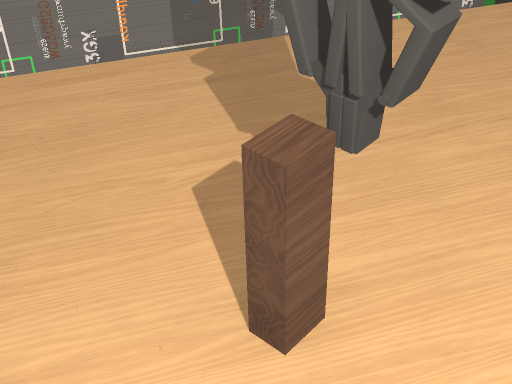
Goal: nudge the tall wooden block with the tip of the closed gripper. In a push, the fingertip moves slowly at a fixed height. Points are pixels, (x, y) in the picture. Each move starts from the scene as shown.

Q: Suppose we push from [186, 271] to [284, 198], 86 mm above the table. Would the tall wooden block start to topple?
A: Yes.

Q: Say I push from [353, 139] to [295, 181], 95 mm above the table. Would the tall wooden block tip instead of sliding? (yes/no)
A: yes
